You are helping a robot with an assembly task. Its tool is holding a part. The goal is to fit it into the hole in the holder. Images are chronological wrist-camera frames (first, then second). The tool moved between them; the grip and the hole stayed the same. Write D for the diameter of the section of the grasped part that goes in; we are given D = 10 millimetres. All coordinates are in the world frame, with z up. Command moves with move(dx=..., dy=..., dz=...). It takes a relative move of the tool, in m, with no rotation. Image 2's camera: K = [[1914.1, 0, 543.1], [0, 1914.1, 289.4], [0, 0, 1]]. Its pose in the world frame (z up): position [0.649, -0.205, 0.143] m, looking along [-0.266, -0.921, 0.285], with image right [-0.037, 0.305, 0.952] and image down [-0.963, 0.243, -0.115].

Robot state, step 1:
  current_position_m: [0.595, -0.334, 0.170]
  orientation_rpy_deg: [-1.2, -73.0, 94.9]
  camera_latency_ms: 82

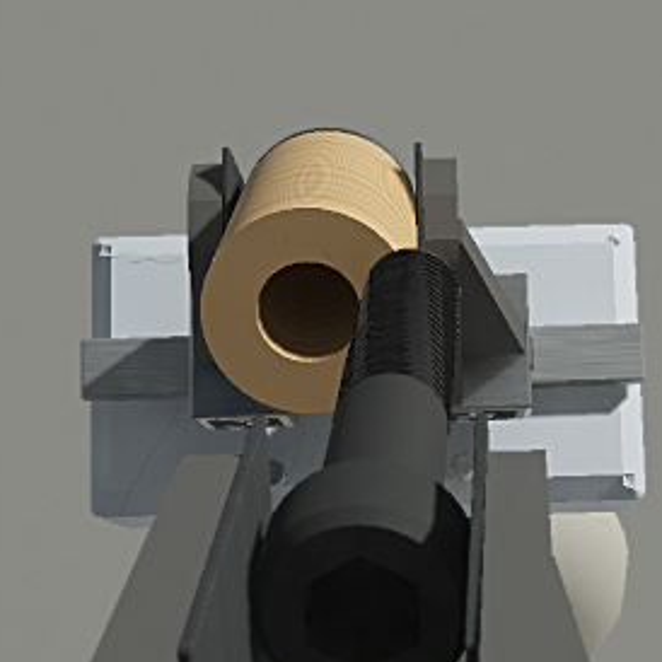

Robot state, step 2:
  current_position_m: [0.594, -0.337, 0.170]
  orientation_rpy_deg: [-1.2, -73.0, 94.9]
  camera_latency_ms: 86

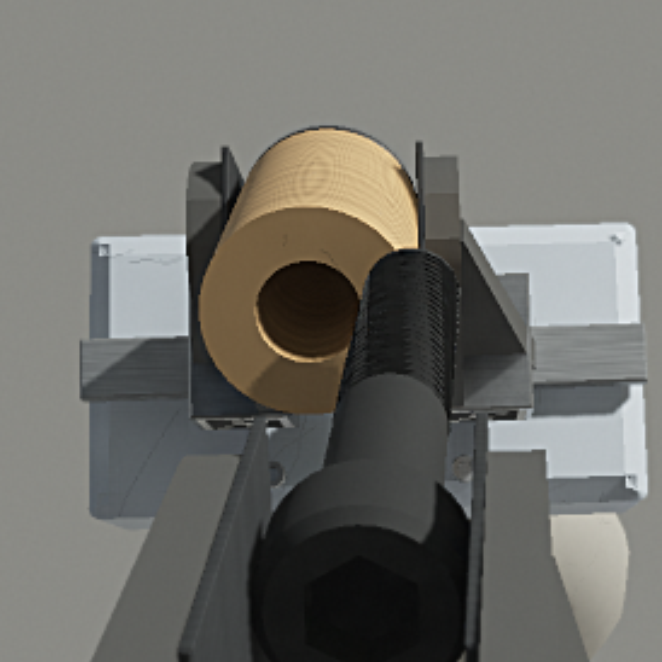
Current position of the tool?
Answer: [0.594, -0.337, 0.170]
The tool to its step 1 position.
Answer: move(dx=0.001, dy=0.003, dz=0.000)
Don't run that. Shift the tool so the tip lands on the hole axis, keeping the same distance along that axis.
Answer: move(dx=-0.002, dy=-0.003, dz=-0.010)
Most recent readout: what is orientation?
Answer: [-1.2, -73.0, 94.9]
